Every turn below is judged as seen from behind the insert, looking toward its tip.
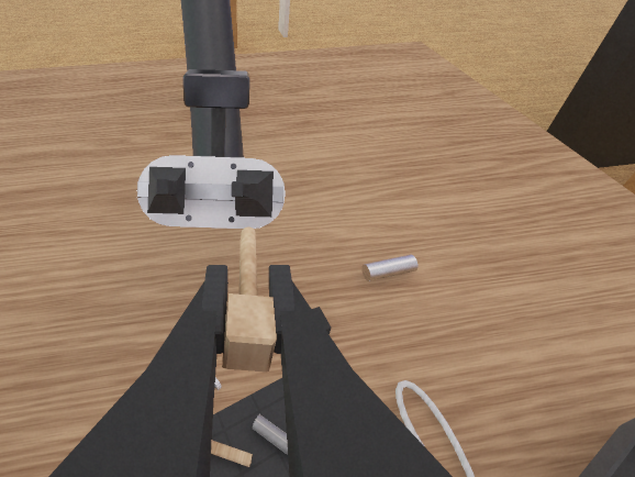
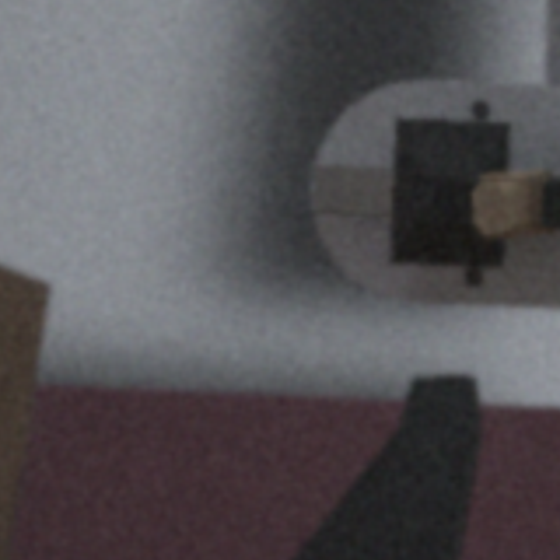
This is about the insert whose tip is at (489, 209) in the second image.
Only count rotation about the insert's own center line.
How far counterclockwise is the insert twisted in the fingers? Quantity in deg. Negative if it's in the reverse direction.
-7
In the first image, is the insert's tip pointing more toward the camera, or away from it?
away
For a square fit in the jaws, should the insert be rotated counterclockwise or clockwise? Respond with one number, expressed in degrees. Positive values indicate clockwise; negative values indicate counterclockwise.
-7
